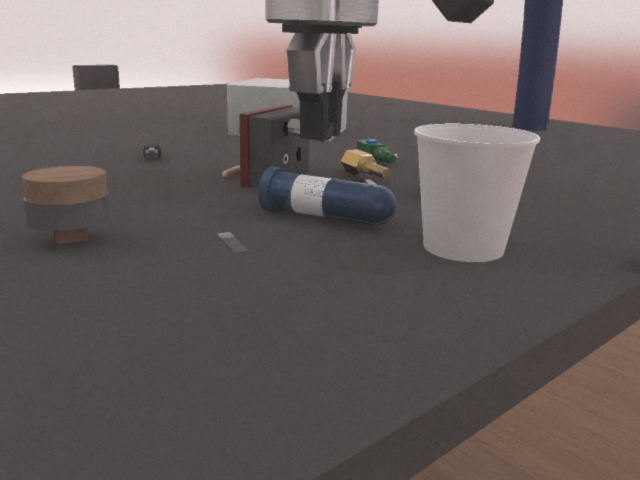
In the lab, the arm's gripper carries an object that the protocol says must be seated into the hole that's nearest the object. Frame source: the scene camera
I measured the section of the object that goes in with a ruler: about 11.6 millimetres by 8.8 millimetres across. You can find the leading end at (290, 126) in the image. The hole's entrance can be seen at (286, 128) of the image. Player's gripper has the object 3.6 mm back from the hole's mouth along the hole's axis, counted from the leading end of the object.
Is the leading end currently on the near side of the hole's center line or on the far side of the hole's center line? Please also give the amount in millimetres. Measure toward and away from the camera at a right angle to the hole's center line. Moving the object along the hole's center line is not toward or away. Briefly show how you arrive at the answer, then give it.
Leading end at (290, 126), hole at (286, 128)
Gap along the axis ≈ 3.6 mm
Pushed straight in, it lands at (286, 126)
Its miss has a component of 0.3 px to the far side
Scale that way ≈ 0.56 px/mm
Offset = 0.3 / 0.56 = 0.5 mm
Answer: 0.5 mm to the far side
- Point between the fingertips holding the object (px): (320, 136)
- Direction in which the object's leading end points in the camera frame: [-0.90, -0.17, 0.39]
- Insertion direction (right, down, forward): [-0.91, -0.16, 0.39]
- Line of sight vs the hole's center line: 62 deg
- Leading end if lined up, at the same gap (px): (289, 129)
